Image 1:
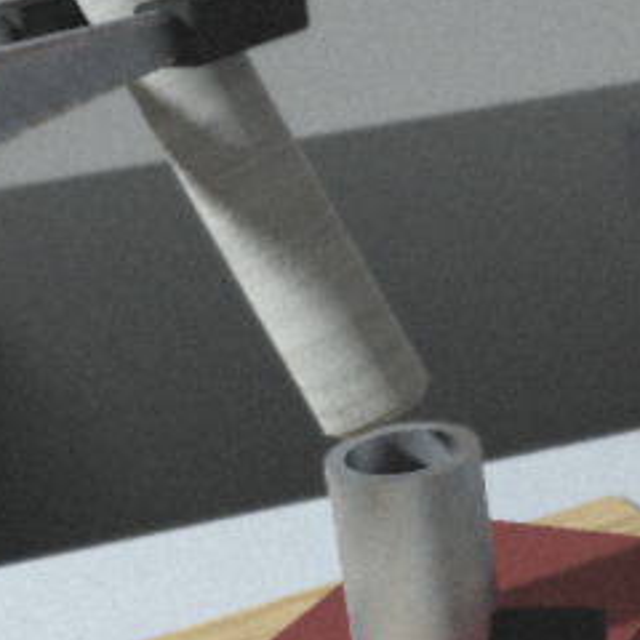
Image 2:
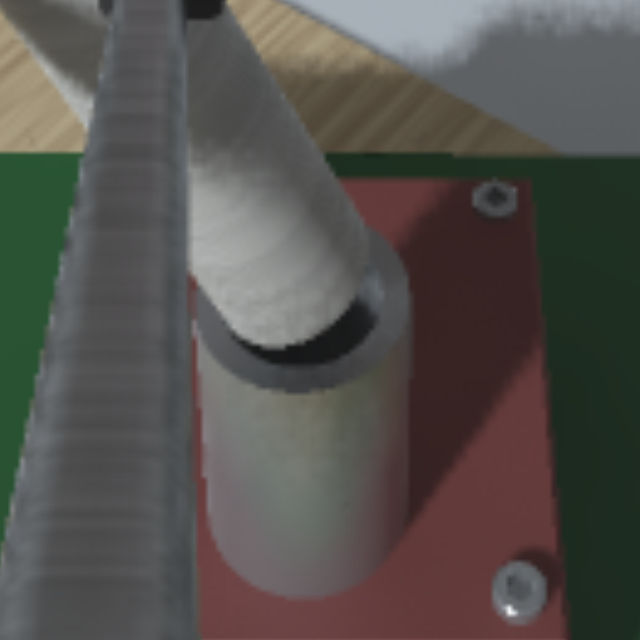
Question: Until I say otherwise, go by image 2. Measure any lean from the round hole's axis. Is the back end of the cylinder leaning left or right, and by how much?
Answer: Left, 21°
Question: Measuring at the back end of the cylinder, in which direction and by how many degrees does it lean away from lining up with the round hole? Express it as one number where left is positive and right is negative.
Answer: +21°
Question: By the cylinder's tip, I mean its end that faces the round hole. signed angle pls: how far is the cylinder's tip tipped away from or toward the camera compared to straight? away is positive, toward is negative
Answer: +5°
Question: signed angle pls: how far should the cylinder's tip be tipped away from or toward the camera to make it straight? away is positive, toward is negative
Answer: -5°
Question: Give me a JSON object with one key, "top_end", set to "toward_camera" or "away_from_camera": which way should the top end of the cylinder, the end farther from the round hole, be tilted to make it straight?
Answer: {"top_end": "away_from_camera"}
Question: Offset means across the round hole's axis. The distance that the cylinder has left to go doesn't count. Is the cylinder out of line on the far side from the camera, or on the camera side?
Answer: On the camera side, 3.9 mm.
